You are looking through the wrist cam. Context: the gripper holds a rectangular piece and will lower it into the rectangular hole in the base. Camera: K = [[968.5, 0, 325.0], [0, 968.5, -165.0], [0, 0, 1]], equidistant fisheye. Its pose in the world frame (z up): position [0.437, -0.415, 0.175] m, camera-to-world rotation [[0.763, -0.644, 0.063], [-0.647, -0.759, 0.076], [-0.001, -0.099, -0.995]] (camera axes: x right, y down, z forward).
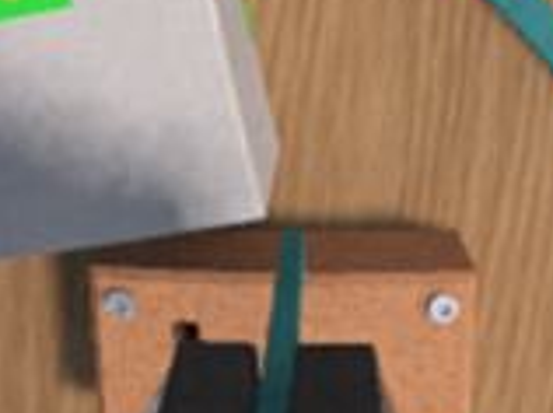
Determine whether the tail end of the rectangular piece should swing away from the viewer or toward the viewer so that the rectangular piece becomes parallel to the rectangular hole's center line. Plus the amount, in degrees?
Away, 1.2°
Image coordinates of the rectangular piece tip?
(293, 252)
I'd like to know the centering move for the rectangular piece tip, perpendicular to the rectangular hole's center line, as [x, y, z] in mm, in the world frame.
[-25.9, -2.8, 0.0]
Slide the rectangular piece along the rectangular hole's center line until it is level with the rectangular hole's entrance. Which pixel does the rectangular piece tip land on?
(294, 241)
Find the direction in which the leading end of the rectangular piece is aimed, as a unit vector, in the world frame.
[-0.02, -0.02, -1.00]
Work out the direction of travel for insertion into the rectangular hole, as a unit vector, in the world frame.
[0.00, 0.00, -1.00]
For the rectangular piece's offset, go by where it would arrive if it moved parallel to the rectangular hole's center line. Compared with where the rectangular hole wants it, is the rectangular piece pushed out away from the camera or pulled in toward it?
Pulled in
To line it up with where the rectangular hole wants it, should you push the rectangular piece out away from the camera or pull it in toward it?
Push out
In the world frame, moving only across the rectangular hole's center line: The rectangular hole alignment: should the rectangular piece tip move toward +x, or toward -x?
-x
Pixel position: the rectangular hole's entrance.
(186, 344)
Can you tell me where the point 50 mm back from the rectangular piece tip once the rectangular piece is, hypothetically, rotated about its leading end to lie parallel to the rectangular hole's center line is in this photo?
(277, 400)
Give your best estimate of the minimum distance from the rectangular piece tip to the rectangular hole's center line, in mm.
26.1 mm
